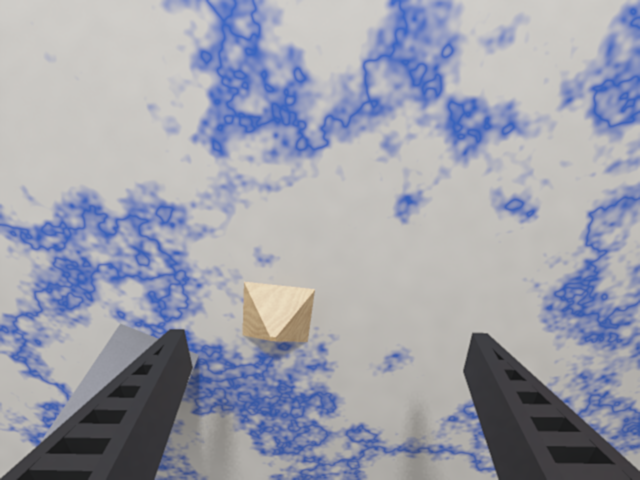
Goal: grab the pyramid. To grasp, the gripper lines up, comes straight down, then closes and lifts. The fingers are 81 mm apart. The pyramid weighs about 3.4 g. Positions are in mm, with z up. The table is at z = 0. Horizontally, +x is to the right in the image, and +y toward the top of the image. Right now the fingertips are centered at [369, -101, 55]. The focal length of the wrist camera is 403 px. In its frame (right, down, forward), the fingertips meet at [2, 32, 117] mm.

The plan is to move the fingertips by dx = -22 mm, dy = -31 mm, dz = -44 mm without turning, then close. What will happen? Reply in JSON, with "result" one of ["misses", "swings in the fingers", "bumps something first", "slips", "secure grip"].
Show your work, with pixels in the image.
Open fingertips: [180, 325] and [371, 328]
Their height above the table: 11 mm
Way in: clear.
The fingers overlap it by 5 mm from their tips.
They meet a corner or a slope.
That's too steep for friction to hold.
Answer: {"result": "slips"}

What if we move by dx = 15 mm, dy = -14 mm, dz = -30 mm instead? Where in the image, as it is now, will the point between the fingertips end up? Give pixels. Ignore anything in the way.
[367, 319]

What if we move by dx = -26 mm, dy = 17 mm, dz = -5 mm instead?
[234, 291]

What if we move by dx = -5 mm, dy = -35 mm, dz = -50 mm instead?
[315, 325]

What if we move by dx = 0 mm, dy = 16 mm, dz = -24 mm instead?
[328, 260]

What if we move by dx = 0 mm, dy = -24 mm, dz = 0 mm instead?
[326, 405]
